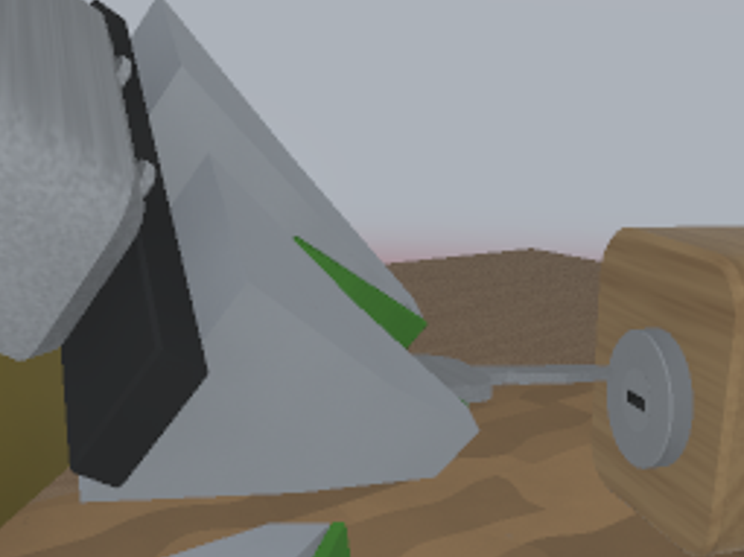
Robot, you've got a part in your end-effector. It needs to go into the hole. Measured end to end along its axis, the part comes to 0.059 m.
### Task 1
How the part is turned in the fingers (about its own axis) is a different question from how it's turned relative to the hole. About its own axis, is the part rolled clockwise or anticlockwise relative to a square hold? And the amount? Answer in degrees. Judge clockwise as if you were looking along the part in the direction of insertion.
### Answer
Can't tell exactly from this view: somewhere between 10° anticlockwise and 48° anticlockwise. A closer look or another angle would help.
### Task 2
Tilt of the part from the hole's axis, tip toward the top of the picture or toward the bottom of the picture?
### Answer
Down
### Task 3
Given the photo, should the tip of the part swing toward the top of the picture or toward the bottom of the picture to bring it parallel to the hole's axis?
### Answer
Up
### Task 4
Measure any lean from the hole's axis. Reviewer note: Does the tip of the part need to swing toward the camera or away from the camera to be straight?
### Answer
The tip needs to swing 7° toward the camera.
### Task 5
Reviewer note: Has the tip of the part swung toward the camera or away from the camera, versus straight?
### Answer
The tip has swung 7° away from the camera.
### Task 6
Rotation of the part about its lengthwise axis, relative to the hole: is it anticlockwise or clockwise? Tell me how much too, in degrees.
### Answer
Unclear from this view: probably between 31° clockwise and 7° anticlockwise. I'd look again from closer, or from another side.
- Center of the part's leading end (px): (611, 373)
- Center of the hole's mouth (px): (636, 400)
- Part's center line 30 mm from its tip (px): (484, 376)
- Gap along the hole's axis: 5.6 mm
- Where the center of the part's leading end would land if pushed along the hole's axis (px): (634, 371)
